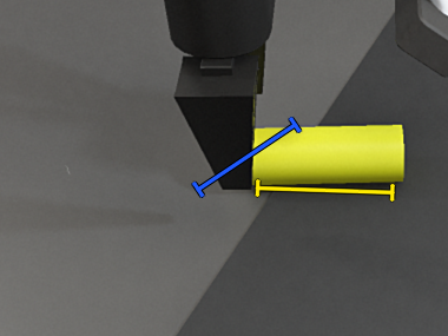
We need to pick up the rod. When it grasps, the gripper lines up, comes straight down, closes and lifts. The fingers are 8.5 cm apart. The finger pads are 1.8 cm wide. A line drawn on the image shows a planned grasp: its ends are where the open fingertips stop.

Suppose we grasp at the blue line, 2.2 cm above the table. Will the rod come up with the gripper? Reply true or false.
false
